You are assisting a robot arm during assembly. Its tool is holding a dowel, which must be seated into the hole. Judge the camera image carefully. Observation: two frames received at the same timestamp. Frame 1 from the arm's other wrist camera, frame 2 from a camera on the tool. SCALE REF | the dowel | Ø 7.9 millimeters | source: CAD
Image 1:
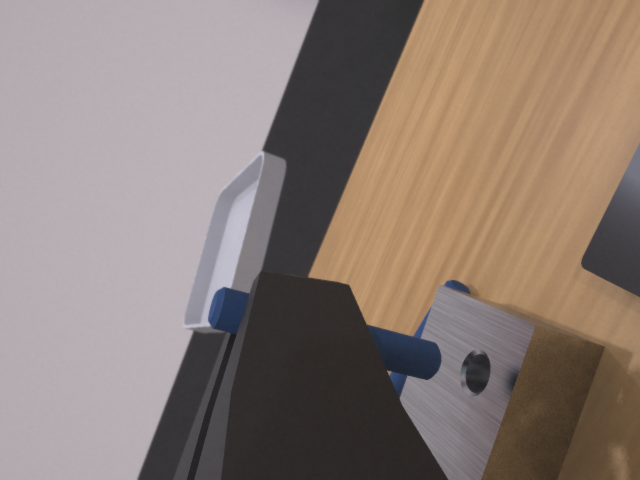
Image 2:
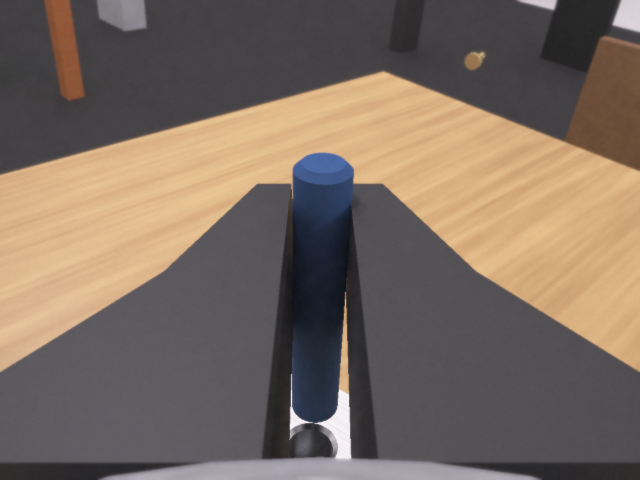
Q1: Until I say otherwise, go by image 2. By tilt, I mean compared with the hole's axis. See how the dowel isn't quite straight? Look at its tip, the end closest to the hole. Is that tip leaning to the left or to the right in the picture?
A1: Right
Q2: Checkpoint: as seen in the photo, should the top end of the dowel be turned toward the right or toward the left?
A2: right
